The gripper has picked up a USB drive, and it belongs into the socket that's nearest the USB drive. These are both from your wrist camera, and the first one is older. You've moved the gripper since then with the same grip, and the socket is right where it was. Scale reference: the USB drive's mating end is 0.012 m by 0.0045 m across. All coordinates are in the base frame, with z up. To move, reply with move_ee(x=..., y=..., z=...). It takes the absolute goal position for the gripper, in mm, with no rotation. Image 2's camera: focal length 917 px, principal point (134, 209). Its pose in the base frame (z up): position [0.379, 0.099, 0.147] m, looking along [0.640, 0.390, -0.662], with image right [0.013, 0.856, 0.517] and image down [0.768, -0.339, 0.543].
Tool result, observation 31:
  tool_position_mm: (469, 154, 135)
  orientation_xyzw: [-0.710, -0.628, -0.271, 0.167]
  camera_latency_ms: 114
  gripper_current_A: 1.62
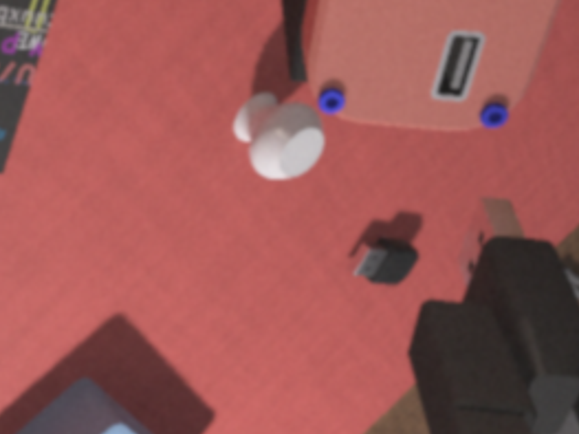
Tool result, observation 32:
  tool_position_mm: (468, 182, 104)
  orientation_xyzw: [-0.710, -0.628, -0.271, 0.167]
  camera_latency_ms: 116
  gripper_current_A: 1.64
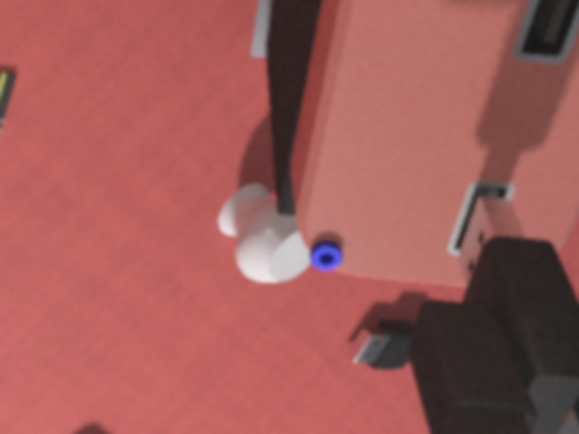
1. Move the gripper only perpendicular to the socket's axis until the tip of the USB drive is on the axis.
move_ee(x=468, y=182, z=104)
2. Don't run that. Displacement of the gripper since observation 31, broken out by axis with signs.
(-1, 28, -31)
